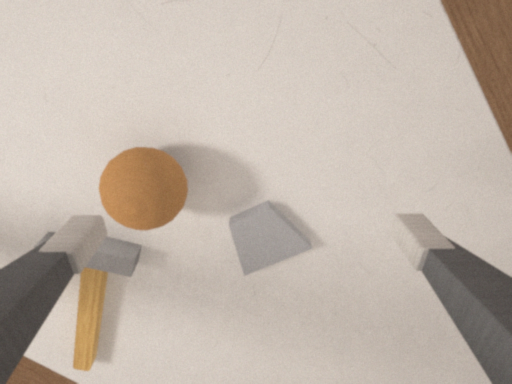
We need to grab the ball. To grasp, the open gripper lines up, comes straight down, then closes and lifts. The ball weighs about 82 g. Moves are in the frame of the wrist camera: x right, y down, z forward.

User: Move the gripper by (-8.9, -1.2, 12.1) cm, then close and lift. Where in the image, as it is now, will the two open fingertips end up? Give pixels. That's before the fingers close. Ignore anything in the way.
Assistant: (64, 190) and (193, 189)

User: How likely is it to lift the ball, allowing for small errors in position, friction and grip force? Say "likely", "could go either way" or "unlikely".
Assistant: could go either way

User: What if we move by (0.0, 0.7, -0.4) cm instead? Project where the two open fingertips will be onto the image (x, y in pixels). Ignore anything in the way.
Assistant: (99, 249) and (397, 247)

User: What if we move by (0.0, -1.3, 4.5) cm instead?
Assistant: (153, 186) and (348, 186)

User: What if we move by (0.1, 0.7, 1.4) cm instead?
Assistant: (129, 239) and (377, 237)

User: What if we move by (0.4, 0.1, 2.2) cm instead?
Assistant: (143, 220) and (374, 218)

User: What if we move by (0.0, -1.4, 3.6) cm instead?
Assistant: (146, 184) and (354, 184)

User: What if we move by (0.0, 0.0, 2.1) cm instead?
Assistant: (133, 218) and (366, 217)

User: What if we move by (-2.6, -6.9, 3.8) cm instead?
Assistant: (88, 59) and (294, 60)

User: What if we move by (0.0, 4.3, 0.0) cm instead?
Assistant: (106, 359) and (390, 355)
